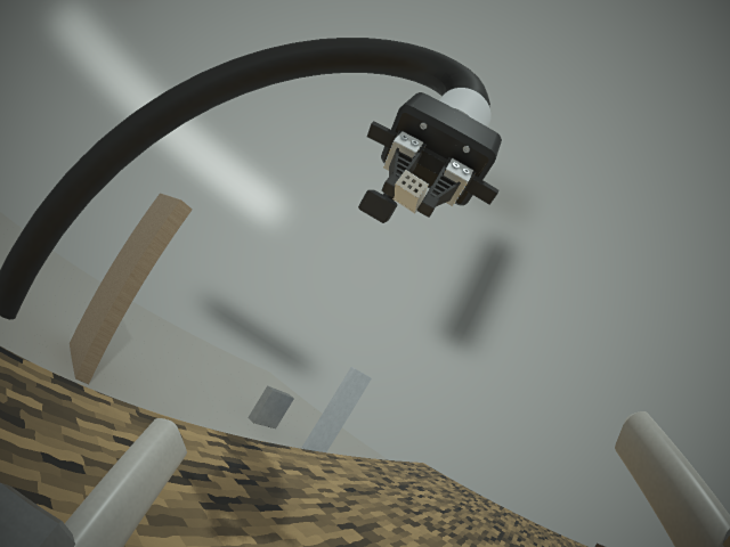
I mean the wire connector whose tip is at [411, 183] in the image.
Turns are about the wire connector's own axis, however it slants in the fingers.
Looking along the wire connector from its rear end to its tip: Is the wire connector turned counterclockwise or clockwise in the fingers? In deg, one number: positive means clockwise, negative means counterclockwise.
-5

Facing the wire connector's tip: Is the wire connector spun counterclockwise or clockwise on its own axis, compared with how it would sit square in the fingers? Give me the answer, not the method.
clockwise

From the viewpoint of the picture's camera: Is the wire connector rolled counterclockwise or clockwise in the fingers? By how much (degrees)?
clockwise, 5°

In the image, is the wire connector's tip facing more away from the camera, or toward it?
toward
